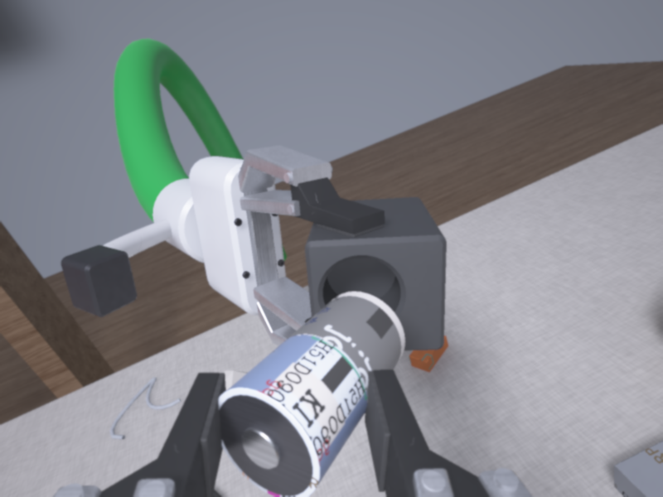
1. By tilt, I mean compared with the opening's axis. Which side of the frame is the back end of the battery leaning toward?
Left
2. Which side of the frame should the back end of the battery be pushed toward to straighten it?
Right
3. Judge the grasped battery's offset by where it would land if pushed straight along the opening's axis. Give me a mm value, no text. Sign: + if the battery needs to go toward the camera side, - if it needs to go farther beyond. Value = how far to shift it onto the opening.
3.5
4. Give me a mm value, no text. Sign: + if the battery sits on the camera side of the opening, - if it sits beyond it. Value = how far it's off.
-3.5
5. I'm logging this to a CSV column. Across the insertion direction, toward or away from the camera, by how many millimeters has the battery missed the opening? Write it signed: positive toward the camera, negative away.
-3.5
